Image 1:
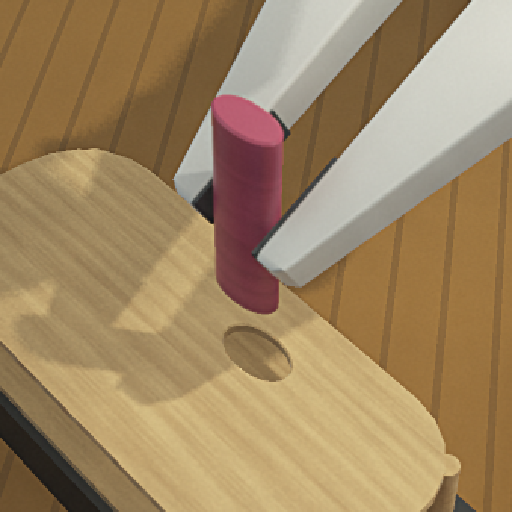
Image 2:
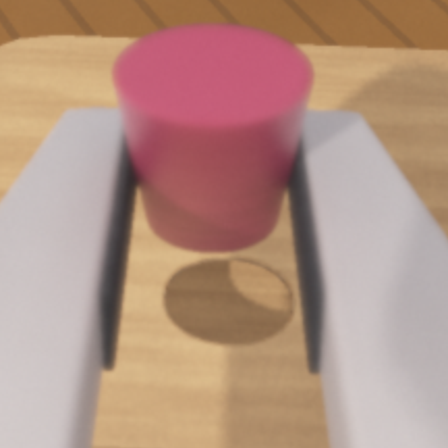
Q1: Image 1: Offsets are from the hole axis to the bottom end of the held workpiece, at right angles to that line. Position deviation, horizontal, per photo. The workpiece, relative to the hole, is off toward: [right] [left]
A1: Left
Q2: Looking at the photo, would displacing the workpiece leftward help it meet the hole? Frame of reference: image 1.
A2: No
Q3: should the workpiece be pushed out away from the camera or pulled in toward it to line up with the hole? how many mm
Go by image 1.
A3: pushed out away from the camera, 4.7 mm
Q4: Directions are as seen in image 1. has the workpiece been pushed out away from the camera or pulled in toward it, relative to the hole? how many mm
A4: pulled in toward the camera, 4.7 mm
